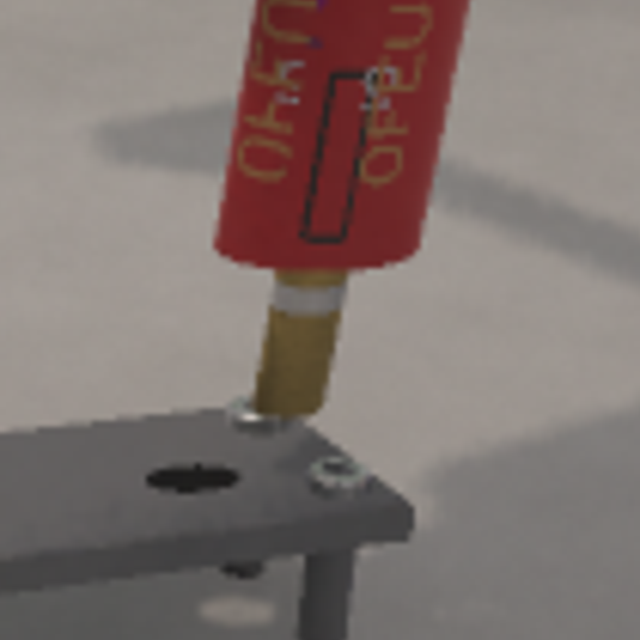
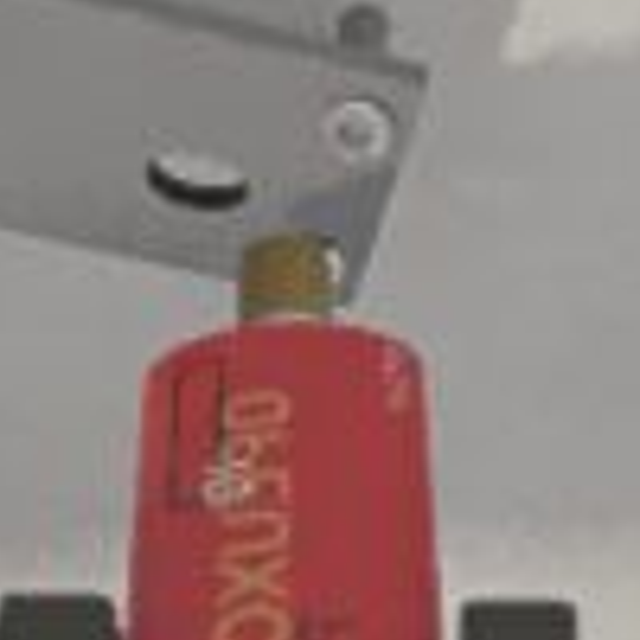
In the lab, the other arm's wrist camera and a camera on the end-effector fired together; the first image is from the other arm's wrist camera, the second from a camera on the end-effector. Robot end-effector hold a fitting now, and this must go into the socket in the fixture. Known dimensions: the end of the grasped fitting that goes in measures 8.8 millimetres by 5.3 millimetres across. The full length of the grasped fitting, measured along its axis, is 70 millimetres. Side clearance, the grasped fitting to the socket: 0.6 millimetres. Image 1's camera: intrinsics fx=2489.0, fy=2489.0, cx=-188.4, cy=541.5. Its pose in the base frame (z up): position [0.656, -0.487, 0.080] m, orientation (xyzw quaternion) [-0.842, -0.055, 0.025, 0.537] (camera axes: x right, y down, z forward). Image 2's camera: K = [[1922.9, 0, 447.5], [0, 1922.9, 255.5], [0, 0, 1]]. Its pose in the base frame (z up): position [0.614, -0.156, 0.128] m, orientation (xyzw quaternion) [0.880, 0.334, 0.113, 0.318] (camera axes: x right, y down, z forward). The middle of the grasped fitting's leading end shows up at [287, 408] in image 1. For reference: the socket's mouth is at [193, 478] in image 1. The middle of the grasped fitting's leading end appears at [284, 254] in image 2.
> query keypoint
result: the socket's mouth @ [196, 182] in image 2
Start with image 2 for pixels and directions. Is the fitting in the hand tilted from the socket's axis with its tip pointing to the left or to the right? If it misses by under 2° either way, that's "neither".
Left
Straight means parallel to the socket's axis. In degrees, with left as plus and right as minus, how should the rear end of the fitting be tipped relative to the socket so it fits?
+5°
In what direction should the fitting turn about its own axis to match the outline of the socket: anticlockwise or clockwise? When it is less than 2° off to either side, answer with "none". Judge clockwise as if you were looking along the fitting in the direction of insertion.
Clockwise
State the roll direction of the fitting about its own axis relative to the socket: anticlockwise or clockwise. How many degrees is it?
19° anticlockwise
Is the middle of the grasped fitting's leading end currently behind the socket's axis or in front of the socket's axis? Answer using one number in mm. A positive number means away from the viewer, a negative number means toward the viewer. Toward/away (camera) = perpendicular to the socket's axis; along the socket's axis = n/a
2
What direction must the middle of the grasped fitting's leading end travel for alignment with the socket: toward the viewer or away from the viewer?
Toward
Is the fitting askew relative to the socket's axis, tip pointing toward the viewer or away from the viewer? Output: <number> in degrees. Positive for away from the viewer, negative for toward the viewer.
-1
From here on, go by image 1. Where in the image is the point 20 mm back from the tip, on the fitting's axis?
[324, 213]
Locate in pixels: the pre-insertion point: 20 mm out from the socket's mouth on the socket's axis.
[210, 286]
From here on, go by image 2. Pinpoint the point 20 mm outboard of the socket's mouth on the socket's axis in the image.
[170, 320]
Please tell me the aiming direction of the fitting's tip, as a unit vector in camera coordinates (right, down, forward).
[-0.06, -0.66, 0.75]
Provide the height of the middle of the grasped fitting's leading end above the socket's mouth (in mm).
7
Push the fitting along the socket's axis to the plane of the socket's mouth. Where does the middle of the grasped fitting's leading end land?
[289, 210]
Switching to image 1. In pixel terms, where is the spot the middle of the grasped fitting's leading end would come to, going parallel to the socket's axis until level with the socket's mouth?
[280, 470]
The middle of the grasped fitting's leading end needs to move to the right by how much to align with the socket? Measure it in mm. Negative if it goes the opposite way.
-9
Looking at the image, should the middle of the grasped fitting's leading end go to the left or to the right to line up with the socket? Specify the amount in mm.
9 mm left
